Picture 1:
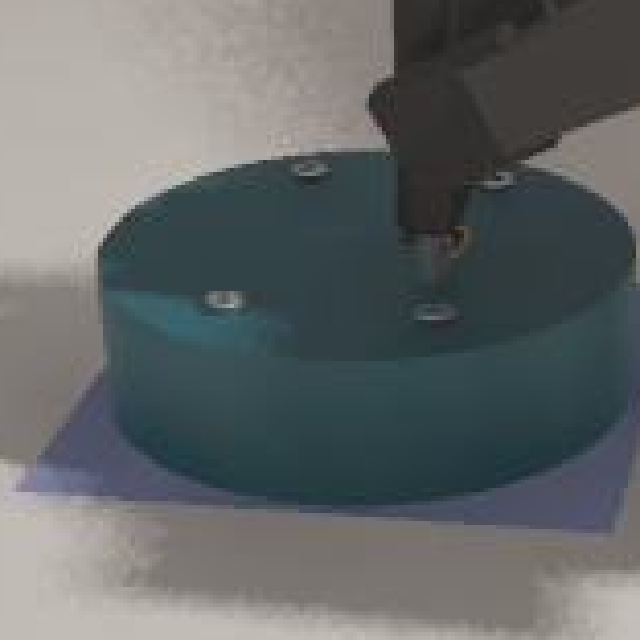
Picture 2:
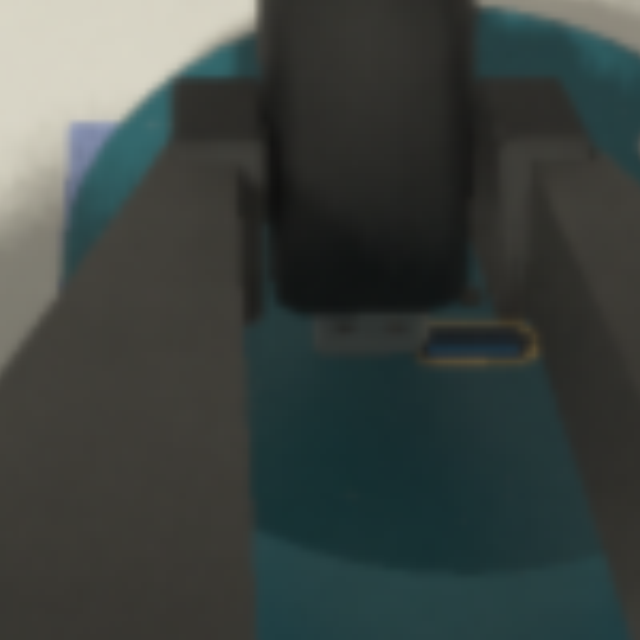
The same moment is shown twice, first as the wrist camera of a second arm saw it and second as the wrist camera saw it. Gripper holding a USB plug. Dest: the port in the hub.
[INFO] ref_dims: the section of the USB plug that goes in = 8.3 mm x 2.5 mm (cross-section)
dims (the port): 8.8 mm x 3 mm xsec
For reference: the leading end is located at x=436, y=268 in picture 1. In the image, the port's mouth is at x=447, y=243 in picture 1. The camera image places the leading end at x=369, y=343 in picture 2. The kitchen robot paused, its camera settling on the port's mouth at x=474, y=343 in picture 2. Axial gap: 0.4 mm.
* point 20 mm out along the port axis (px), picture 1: x=444, y=65
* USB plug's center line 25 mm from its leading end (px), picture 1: x=434, y=43
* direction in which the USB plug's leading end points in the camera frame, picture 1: [-0.02, 0.87, 0.49]
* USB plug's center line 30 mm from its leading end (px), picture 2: x=366, y=48
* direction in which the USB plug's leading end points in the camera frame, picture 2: [0.06, 0.73, 0.68]
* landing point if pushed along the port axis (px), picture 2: x=369, y=346
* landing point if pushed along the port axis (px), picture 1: x=436, y=271

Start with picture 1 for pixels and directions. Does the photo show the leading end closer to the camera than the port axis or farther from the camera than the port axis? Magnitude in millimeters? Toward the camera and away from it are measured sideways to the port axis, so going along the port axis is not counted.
closer, 7.5 mm

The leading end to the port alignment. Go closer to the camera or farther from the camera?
farther

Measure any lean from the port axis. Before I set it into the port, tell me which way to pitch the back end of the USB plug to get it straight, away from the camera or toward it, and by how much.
Away from the camera by 3.5°

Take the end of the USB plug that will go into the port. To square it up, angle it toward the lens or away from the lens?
Toward the lens

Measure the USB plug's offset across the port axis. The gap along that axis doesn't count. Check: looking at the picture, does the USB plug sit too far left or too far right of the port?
Too far left

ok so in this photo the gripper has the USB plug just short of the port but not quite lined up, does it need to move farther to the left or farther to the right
farther to the right

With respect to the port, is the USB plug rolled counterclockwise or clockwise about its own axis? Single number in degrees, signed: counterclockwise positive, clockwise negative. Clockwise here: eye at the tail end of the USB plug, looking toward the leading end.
+0.3

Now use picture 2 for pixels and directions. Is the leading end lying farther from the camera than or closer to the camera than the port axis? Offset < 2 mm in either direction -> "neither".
neither

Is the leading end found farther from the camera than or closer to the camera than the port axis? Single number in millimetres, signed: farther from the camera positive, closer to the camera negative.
-1.3

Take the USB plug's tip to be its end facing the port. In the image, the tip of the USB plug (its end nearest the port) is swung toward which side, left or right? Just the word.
right

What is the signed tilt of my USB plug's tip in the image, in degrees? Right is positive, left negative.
3.1°
